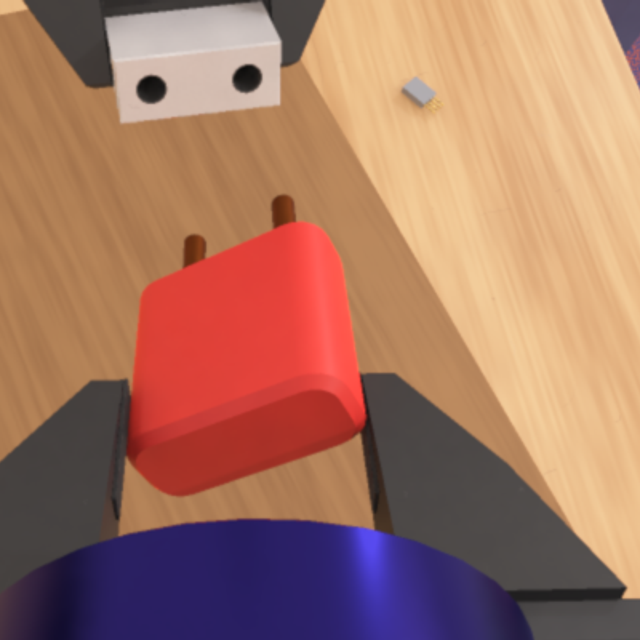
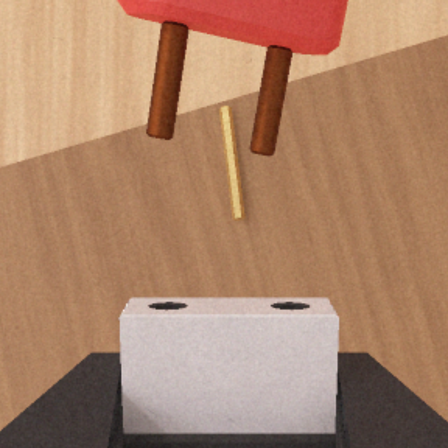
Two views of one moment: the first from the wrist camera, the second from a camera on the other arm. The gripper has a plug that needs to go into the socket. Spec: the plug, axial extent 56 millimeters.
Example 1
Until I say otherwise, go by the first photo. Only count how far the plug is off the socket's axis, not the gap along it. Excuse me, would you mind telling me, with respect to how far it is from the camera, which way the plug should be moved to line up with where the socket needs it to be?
Nearer the camera
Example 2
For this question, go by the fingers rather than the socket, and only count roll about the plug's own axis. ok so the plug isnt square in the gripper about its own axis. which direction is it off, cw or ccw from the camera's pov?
ccw
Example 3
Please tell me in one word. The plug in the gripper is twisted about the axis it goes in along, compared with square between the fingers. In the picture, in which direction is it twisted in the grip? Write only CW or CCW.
CCW
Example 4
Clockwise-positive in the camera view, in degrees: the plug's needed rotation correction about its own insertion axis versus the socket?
26°
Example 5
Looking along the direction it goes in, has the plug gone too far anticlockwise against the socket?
Yes
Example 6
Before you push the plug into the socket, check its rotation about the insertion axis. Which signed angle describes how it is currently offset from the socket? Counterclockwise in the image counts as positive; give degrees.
+26°
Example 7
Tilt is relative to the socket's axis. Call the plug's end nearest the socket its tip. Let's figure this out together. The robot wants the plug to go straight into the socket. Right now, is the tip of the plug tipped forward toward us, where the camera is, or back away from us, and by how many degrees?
Back away from us, 3 degrees.
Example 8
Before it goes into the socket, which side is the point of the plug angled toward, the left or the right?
It's angled toward the right.
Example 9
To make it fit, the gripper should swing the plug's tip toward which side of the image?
Left
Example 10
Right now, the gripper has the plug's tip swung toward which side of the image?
Right
